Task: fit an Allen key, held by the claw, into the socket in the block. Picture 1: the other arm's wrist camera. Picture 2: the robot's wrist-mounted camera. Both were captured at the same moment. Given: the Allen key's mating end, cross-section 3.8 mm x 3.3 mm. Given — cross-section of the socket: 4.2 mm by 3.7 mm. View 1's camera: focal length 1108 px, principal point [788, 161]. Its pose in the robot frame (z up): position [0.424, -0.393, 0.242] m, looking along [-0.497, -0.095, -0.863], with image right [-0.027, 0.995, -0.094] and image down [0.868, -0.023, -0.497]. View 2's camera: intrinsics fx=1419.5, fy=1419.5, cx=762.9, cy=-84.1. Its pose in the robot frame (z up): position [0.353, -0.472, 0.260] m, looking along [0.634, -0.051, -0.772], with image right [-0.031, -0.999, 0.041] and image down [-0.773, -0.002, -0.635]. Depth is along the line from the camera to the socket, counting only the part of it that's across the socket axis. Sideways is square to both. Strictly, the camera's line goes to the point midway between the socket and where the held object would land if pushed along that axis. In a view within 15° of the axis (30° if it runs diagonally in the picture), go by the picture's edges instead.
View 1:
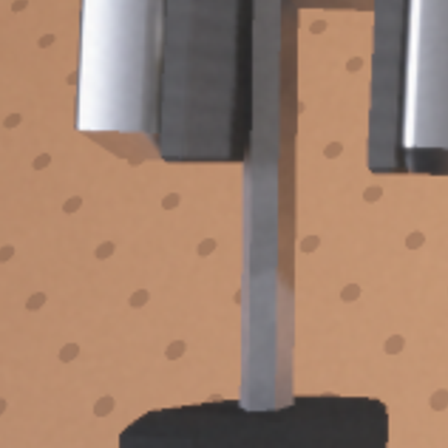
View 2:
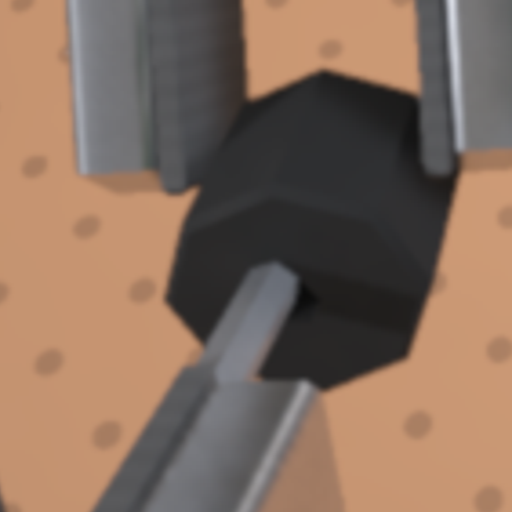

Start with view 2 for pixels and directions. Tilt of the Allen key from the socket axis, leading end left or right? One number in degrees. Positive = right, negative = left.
5
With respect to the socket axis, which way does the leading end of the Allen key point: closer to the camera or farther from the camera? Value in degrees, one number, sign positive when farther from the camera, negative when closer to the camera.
4
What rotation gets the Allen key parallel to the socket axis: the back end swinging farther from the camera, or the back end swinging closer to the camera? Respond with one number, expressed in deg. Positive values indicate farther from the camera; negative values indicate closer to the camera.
4
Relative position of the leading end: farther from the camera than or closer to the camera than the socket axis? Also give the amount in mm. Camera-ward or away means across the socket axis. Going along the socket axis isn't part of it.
Closer, 1.5 mm
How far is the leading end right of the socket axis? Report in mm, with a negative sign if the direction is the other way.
-1.7
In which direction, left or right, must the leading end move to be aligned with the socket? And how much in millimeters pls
Right, 1.7 mm
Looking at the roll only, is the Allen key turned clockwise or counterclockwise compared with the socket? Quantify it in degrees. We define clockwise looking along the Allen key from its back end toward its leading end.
Counterclockwise, 15°
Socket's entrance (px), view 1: [269, 408]
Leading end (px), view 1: [266, 408]
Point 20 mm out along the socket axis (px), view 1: [275, 157]
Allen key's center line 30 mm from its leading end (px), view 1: [271, 19]
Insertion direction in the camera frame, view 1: [0.02, 1.00, -0.09]
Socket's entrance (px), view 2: [292, 301]
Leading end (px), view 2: [273, 282]
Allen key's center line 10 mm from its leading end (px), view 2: [224, 371]
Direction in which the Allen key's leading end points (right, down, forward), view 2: [0.00, -0.34, 0.94]
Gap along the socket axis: 0.3 mm
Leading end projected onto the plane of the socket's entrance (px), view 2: [275, 280]
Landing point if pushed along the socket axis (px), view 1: [266, 412]
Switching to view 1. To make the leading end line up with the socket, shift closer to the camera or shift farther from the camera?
Farther
